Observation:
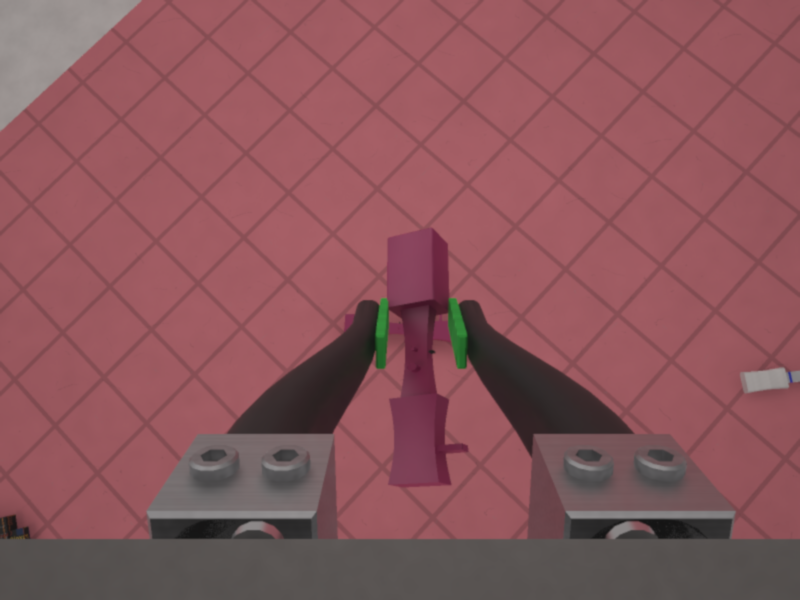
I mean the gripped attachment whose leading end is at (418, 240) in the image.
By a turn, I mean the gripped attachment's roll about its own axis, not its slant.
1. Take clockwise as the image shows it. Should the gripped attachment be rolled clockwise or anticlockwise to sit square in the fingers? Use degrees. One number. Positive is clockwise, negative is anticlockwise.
27

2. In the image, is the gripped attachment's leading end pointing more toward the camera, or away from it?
Away

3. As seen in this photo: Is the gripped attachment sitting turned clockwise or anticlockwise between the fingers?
Anticlockwise
